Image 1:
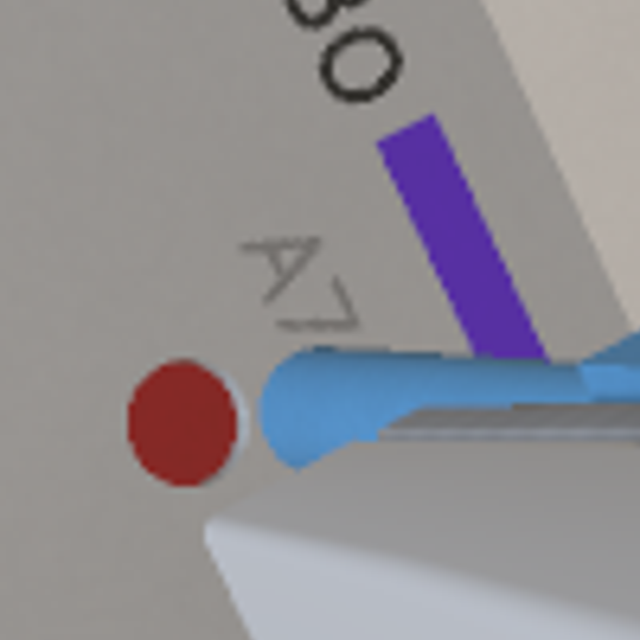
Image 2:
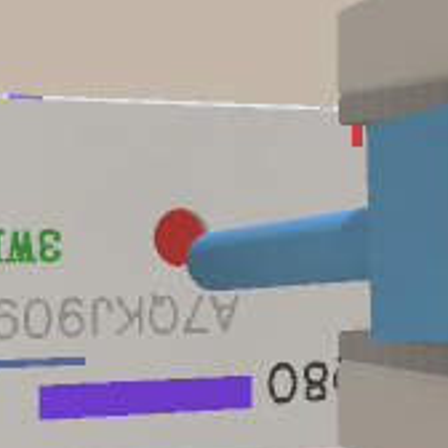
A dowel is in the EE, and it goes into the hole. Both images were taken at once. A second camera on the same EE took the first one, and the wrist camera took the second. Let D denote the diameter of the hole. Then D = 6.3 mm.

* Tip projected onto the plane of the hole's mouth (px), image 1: (237, 417)
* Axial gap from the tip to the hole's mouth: 11.4 mm
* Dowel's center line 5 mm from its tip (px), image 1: (357, 415)
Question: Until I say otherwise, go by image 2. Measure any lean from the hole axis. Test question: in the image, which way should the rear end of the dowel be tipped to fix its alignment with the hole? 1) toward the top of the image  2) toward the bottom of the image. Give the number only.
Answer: 2
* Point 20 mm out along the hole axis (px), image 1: (338, 411)
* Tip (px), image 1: (321, 411)
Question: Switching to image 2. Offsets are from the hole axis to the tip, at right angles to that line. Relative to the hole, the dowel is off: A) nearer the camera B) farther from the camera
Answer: A
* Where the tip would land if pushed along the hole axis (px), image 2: (173, 259)
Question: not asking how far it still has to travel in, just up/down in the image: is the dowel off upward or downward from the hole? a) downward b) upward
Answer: a
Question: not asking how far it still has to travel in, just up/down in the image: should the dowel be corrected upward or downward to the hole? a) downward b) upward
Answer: b
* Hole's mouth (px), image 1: (188, 423)
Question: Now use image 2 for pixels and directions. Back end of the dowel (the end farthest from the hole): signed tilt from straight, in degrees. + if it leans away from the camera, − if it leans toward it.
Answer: -3°
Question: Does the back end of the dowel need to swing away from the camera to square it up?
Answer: Yes
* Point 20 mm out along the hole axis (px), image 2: (256, 238)
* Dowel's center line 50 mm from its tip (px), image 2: (438, 235)
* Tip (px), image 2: (214, 261)
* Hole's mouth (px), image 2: (181, 237)
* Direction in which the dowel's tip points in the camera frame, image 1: [-0.43, -0.04, 0.90]
